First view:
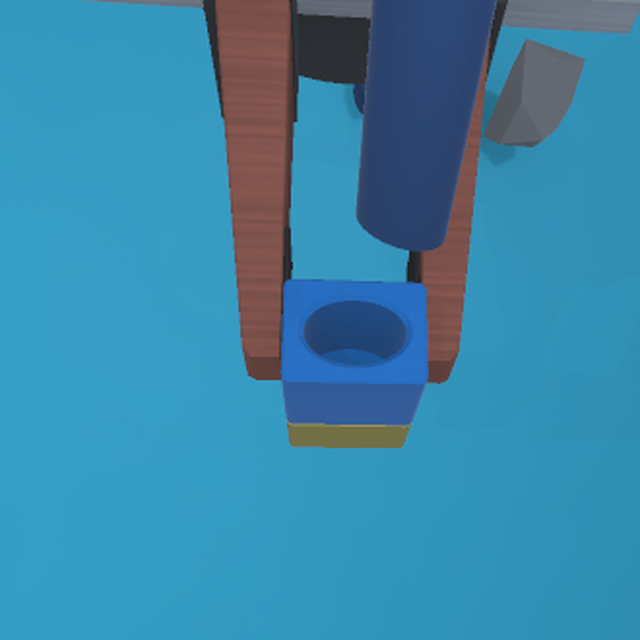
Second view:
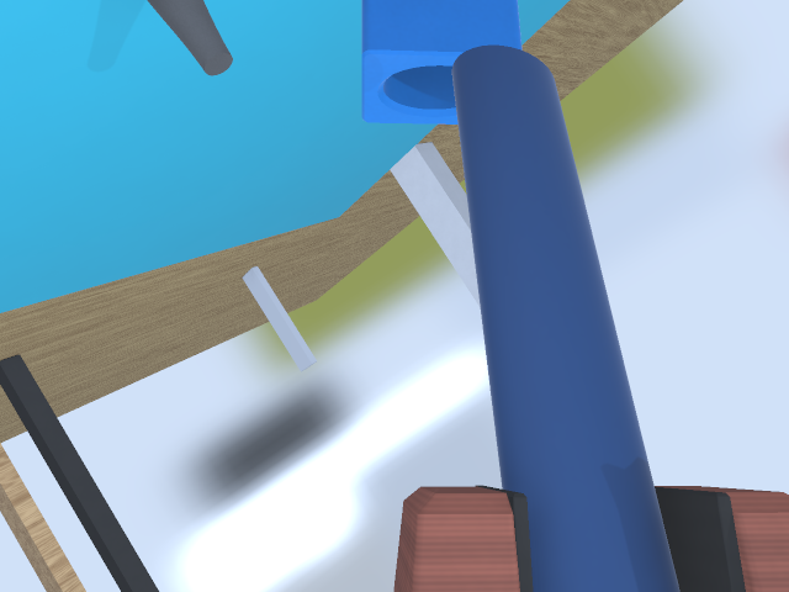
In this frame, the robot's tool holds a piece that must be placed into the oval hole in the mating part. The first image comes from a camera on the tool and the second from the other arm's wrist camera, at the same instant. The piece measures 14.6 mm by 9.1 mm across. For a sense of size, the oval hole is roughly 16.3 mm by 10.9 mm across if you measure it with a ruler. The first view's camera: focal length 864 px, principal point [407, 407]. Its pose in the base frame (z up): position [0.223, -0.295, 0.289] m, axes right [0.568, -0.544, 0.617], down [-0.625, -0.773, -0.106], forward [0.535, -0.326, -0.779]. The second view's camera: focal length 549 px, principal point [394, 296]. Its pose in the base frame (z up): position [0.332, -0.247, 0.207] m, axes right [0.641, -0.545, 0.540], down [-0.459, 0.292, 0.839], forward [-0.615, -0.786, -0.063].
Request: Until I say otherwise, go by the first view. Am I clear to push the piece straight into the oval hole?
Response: Not yet. Tilt the piece's rear end 12.2° toward the camera, pivoting on its leading end. Turn it 24.8° counterclockwise, as seen from its rear end. Move the piece 5 mm left and 15 mm toward the camera. Then push it straight in.
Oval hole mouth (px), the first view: [355, 330]
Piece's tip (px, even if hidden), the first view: [400, 227]
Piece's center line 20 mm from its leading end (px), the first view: [414, 127]
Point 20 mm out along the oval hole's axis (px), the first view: [361, 273]
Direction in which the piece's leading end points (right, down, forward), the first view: [-0.10, 0.49, 0.86]
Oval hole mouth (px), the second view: [436, 93]
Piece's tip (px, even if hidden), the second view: [503, 76]
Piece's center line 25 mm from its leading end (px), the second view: [534, 243]
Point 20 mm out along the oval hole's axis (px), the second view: [441, 213]
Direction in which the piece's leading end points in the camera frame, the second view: [-0.04, -0.88, 0.47]
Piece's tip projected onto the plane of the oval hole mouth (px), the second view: [499, 26]
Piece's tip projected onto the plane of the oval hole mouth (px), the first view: [396, 250]

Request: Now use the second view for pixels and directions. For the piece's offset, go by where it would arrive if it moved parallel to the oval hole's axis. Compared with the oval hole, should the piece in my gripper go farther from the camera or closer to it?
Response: It should go farther from the camera.
